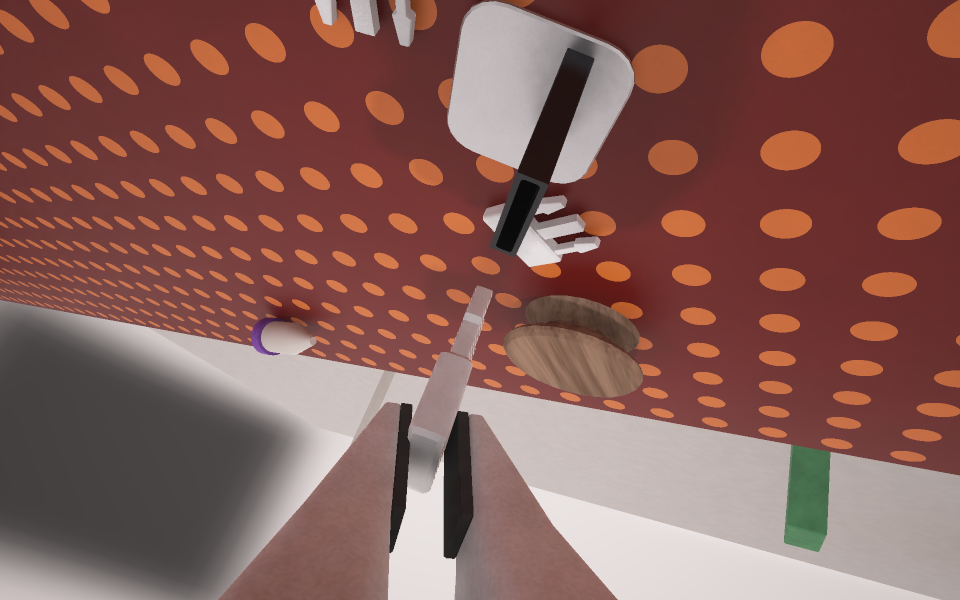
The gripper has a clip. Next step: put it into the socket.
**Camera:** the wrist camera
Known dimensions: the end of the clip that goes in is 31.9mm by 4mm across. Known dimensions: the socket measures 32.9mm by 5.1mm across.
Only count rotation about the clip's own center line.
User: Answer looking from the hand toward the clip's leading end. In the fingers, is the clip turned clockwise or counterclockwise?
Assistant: Counterclockwise
